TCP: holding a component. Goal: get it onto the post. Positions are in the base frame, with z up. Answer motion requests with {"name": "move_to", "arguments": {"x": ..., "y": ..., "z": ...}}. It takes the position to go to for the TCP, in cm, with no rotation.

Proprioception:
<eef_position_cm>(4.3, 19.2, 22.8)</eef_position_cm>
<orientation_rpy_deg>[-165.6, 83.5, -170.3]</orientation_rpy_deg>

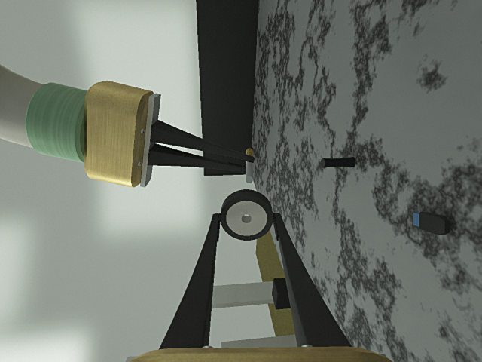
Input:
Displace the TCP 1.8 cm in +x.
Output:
{"name": "move_to", "arguments": {"x": 6.1, "y": 19.2, "z": 22.8}}
